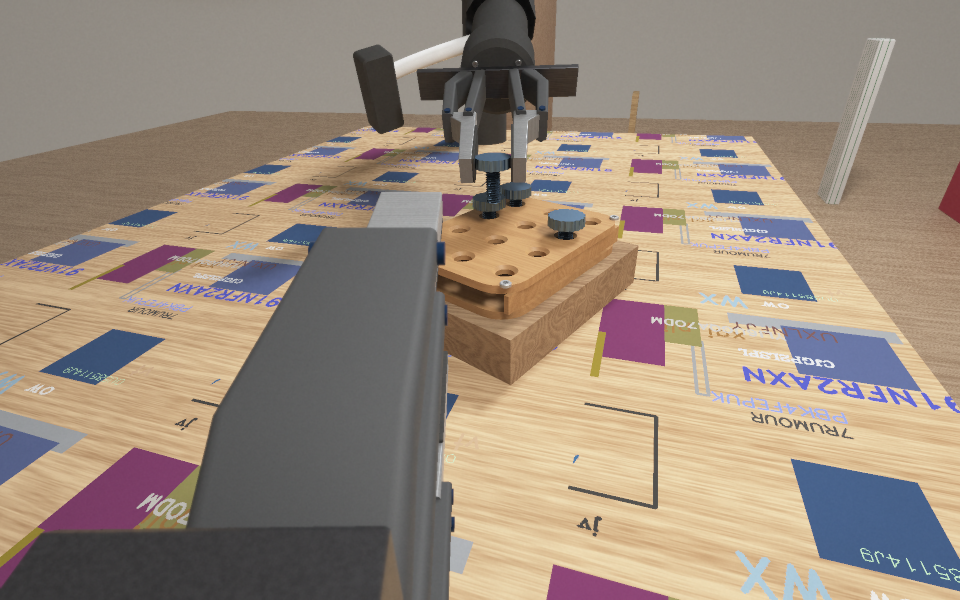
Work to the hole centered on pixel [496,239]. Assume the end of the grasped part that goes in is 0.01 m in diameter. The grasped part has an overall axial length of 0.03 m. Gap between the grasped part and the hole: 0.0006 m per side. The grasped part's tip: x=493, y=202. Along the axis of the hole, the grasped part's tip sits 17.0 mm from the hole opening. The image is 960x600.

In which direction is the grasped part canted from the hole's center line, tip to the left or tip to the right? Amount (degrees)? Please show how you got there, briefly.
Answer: Tip at x=493, y=202
30 mm back along its center line: x=492, y=157
If it were straight, that would be at x=492, y=157
The difference has a component of 0.0 px to the left
At about 1.55 px/mm, that's 0.0 / 1.55 = 0.0 mm
Its top leans asin(0.0 / 30) = 0° that way
Final answer: 0°
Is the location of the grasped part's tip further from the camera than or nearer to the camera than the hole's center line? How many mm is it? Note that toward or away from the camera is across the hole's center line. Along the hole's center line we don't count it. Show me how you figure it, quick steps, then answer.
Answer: Tip at x=493, y=202, hole at x=496, y=239
Gap along the axis ≈ 17.0 mm
Pushed straight in, it lands at x=494, y=225
Its miss has a component of 13.8 px further from the camera
Scale that way ≈ 0.56 px/mm
Offset = 13.8 / 0.56 = 24.6 mm
Final answer: Further, 24.6 mm
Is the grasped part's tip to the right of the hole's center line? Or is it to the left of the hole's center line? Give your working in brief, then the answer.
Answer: Tip at x=493, y=202, hole at x=496, y=239
Gap along the axis ≈ 17.0 mm
Pushed straight in, it lands at x=494, y=225
Its miss has a component of 1.9 px to the left
Scale that way ≈ 1.49 px/mm
Offset = 1.9 / 1.49 = 1.3 mm
Final answer: Left
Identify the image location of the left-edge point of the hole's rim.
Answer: x=487, y=239
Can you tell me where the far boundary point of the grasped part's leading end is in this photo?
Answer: x=493, y=199
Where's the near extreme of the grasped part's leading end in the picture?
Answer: x=493, y=204
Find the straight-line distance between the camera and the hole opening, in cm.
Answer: 31.8 cm
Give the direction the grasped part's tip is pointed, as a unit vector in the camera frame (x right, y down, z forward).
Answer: [0.03, 0.87, 0.50]
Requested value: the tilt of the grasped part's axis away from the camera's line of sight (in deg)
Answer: 72°
